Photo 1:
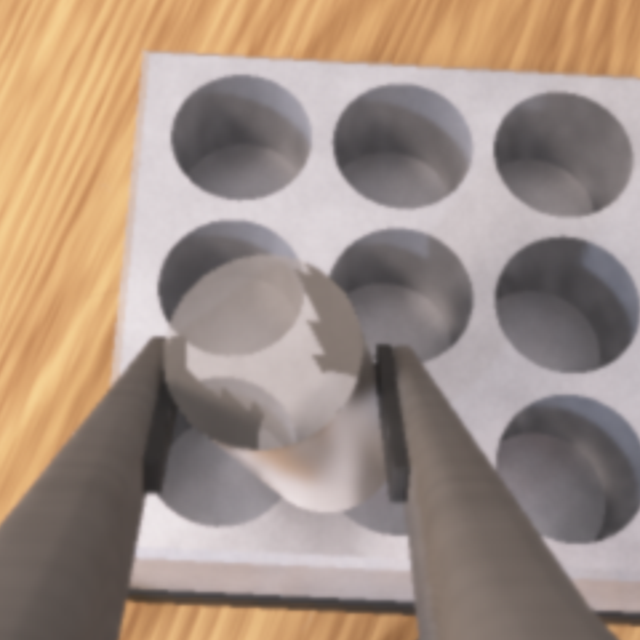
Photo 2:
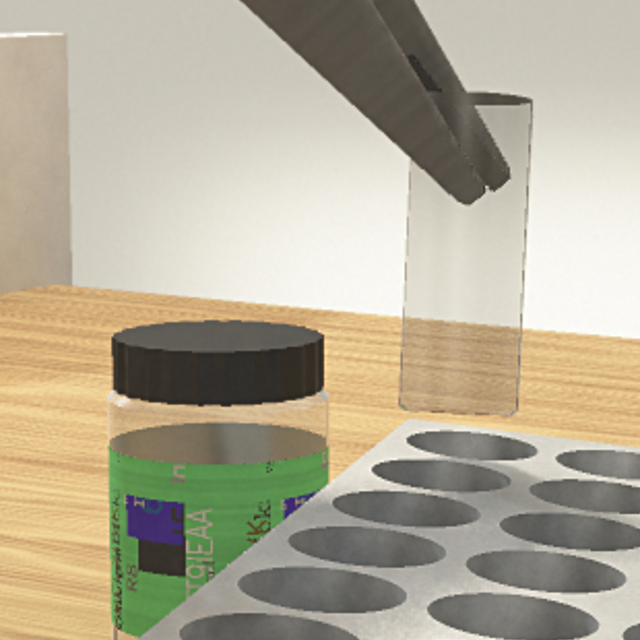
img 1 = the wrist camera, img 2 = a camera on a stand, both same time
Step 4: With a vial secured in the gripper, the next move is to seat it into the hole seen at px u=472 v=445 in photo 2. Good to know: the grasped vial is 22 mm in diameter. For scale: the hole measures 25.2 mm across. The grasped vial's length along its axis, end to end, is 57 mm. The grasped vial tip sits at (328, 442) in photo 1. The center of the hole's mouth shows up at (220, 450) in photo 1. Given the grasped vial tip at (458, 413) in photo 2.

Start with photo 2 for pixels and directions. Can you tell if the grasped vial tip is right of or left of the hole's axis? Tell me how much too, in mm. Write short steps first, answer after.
Tip at (458, 413), hole at (472, 445)
Gap along the axis ≈ 9.2 mm
Pushed straight in, it lands at (453, 462)
Its miss has a component of 16.9 px left
Scale that way ≈ 5.37 px/mm
Offset = 16.9 / 5.37 = 3.1 mm
Answer: Left, 3.1 mm

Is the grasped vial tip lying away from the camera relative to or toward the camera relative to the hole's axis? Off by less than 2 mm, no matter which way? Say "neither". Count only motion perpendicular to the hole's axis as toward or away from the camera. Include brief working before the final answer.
Photo 2: tip at (458, 413), hole at (472, 445)
Photo 1: tip at (328, 442), hole at (220, 450)
Let g be the gap along the axis, d the offset away from photo 2's camera, and s the offset to the right in photo 2
s ≈ -3.1 mm
In photo 2 it looks 5.6 mm out along the axis: 0.98 g + 0.2 d = 5.6
In photo 1 it looks 16.7 mm across the axis (right is positive): -1.0 d + 0.03 s = 16.7
Solving: g = 9.1 mm, d = -16.8 mm
Answer: Toward

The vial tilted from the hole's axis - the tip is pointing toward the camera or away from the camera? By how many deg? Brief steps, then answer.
If it were straight, the vial would be seen about 79° from end-on
It's seen about 90° from end-on
Its tail end leans 90 - 79 = 11° away from the camera, so its tip points toward the camera
Answer: Toward, 11 degrees

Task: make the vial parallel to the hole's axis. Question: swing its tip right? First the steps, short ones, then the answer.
Tip at (458, 413)
50 mm back along its center line: (471, 137)
If it were straight, that would be at (483, 137)
The difference has a component of 12.9 px left
At about 5.58 px/mm, that's 12.9 / 5.58 = 2.3 mm
Its tail end leans asin(2.3 / 50) = 3° that way, so its tip points right
Answer: No
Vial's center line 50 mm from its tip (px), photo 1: (272, 365)
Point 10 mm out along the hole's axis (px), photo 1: (218, 435)
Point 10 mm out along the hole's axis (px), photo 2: (477, 393)
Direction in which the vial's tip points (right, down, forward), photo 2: [-0.04, 1.00, 0.07]
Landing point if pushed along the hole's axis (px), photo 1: (325, 456)

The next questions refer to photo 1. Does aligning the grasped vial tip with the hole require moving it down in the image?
No
